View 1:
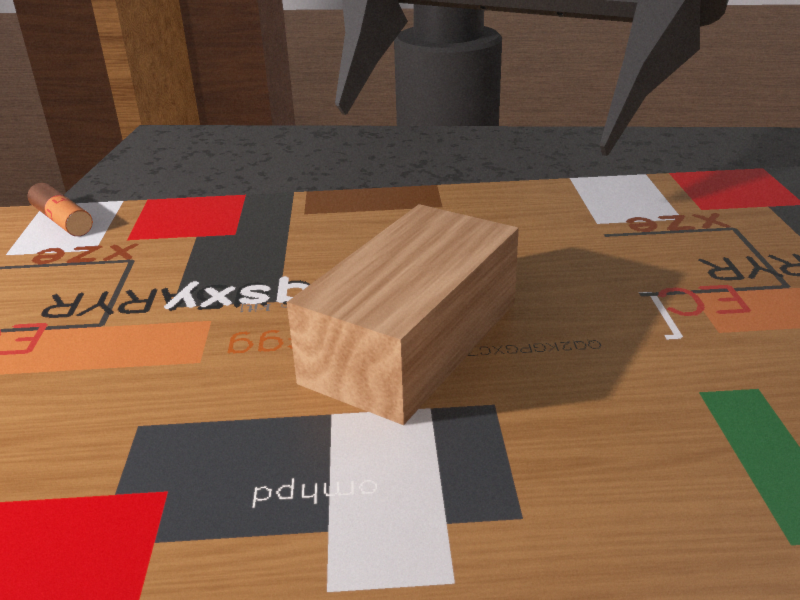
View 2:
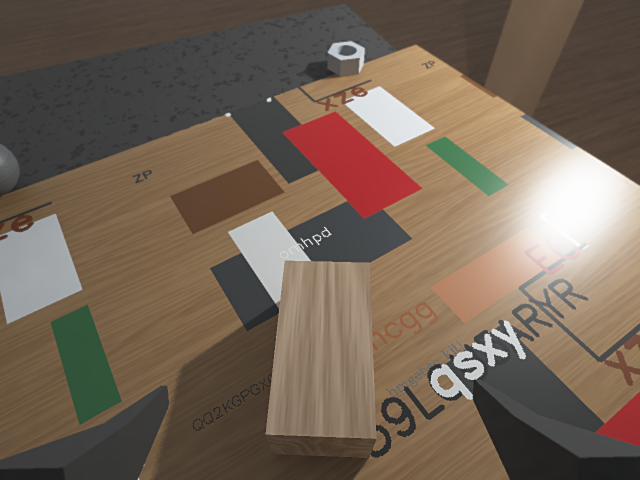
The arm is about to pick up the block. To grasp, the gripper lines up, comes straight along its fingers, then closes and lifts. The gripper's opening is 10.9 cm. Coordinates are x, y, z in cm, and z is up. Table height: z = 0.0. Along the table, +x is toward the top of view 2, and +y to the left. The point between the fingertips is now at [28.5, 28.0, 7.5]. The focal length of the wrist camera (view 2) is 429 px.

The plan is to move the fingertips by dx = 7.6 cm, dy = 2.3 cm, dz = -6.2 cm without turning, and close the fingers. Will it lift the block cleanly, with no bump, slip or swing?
Yes.
